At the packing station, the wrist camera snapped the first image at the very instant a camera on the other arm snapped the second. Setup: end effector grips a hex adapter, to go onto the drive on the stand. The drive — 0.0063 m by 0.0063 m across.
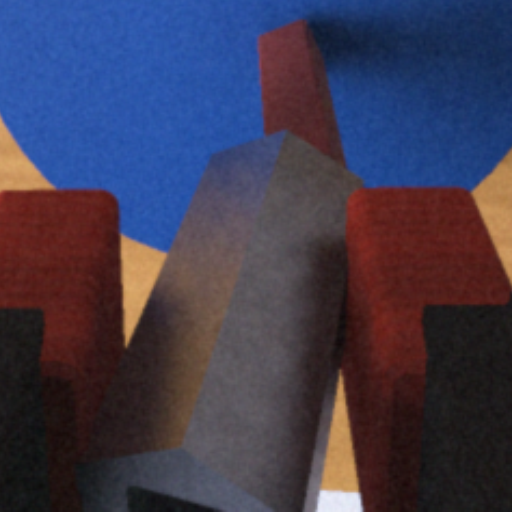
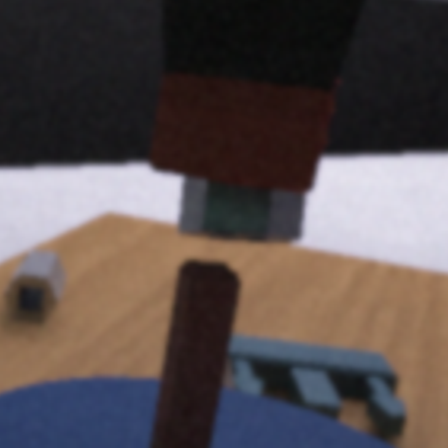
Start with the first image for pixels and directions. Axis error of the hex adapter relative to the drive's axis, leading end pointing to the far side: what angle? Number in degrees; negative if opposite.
-4
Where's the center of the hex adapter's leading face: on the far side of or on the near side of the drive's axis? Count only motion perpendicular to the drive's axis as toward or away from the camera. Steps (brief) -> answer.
The first image: leading end at (286, 199), drive at (312, 199)
The second image: leading end at (238, 238), drive at (211, 265)
Let g be the gap along the axis, d the offset away from the first image's camera, and s the offset to the right in the first image
s ≈ -2.2 mm
In the first image it looks -0.2 mm out along the axis: 0.6 g + 0.8 d + 0.02 s = -0.2
In the second image it looks 3.7 mm out along the axis: 0.97 g - 0.01 d - 0.24 s = 3.7
Solving: g = 3.2 mm, d = -2.6 mm
Final answer: near side
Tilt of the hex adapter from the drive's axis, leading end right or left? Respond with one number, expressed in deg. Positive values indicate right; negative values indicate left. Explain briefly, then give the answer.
Leading end at (286, 199)
20 mm back along its center line: (220, 423)
If it were straight, that would be at (307, 410)
The difference has a component of 89.6 px left
At about 16.02 px/mm, that's 89.6 / 16.02 = 5.6 mm
Its rear end leans asin(5.6 / 20) = 16° that way, so its leading end points right
Final answer: 16
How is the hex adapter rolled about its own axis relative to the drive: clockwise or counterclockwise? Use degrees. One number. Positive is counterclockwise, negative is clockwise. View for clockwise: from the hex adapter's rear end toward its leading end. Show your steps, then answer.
Across its leading end, its midline runs from (214, 186) to (362, 213)
Matched to the drive, that would run from (220, 210) to (357, 188)
So it's rolled about 23° clockwise
Final answer: -23
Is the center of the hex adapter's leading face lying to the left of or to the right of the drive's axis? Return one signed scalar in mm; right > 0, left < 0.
-2.2
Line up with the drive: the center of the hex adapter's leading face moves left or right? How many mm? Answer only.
right, 2.2 mm
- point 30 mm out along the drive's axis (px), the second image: (258, 0)
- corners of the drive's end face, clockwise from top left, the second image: (185, 257), (226, 260), (238, 272), (196, 269)
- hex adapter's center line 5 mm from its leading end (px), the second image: (242, 196)
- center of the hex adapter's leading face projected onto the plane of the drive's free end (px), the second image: (233, 263)
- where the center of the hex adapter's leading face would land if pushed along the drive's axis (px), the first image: (284, 176)
